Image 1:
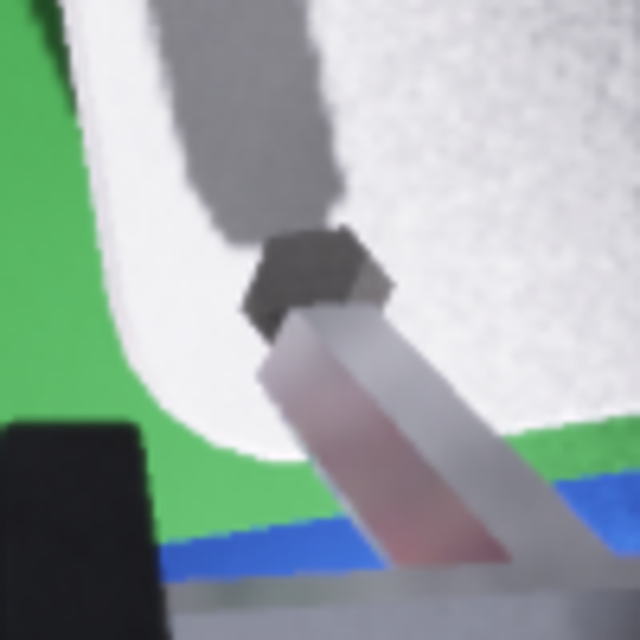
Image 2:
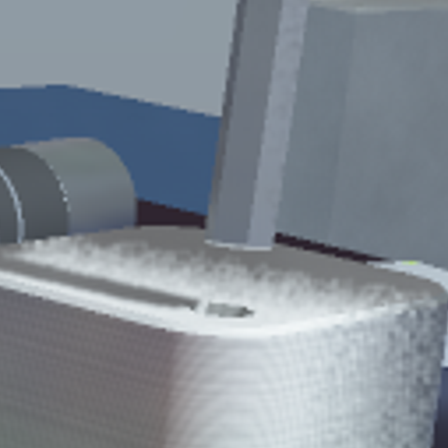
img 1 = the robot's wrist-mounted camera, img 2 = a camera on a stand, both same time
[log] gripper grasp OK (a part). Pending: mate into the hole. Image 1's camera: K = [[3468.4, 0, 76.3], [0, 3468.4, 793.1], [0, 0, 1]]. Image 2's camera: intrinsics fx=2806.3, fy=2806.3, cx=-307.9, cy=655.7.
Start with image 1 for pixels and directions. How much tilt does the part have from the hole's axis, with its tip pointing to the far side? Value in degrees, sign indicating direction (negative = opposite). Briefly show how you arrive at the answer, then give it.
Tip at (330, 370)
30 mm back along its center line: (465, 529)
If it were straight, that would be at (391, 578)
The difference has a component of 23.1 px to the near side
At about 20.24 px/mm, that's 23.1 / 20.24 = 1.1 mm
Its rear end leans asin(1.1 / 30) = 2° that way, so its tip points to the far side
Answer: 2

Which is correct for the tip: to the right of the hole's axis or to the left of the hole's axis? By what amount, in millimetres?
Left, 0.5 mm

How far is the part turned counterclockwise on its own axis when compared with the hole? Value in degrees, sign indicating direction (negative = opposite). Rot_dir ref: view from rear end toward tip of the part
-8

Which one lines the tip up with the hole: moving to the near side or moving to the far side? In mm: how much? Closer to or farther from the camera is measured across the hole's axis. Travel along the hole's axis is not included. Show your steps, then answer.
Image 1: tip at (330, 370), hole at (316, 297)
Image 2: tip at (237, 247), hole at (221, 310)
Let g be the gap along the axis, d the offset away from image 1's camera, and s the offset to the right in image 1
s ≈ -0.5 mm
In image 1 it looks 3.9 mm out along the axis: 0.31 g + 0.95 d = 3.9
In image 2 it looks 7.7 mm out along the axis: 0.98 g - 0.1 d + 0.18 s = 7.7
Solving: g = 8.1 mm, d = 1.5 mm
Answer: Near side, 1.5 mm

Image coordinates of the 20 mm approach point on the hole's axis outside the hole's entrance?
(353, 415)

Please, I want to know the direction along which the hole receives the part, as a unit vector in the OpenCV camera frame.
[-0.03, -0.43, 0.90]

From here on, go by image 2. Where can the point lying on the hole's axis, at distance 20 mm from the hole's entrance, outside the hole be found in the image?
(239, 147)

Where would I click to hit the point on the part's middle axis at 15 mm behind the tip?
(255, 122)

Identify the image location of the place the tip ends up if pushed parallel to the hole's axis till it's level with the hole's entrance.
(229, 312)

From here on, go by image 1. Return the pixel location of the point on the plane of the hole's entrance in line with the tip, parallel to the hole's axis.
(316, 324)
